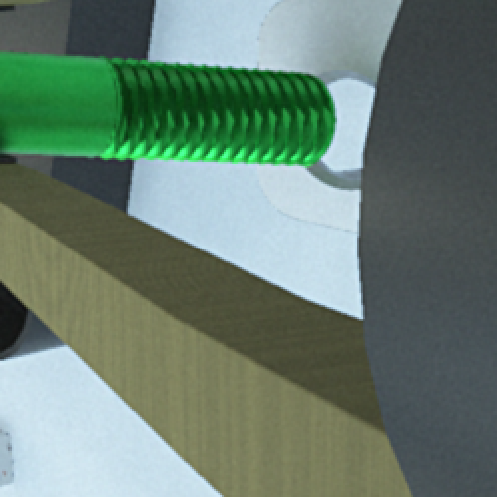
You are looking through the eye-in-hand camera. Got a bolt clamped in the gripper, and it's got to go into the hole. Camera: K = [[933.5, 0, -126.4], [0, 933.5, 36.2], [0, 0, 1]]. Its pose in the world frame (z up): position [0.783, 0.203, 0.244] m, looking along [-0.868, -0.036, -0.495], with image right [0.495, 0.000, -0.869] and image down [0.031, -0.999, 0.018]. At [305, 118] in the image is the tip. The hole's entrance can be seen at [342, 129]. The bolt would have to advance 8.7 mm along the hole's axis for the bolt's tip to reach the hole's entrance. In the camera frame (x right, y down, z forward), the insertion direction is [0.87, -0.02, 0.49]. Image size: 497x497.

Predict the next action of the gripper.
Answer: Swing the bolt's back end 8° down in the image and 15° towards the camera, pivoting on its tip. Shift the bolt 3.0 mm down in the image and 2.0 mm towards the camera. Then guide it straight in.
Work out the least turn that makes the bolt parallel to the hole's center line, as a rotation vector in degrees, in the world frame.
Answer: [5, 16, 0]
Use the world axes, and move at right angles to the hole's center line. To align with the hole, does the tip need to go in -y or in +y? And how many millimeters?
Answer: 2.5 mm -y
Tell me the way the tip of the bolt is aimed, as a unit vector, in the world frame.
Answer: [0.27, -0.08, -0.96]
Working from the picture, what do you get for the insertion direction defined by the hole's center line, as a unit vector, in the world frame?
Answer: [0.00, 0.00, -1.00]
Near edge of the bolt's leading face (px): [336, 113]
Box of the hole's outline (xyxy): [297, 79, 391, 180]
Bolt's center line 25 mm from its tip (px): [199, 112]
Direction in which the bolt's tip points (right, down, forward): [0.97, 0.07, 0.24]
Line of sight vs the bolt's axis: 51°
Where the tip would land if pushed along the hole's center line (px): [331, 116]
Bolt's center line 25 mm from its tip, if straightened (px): [223, 126]
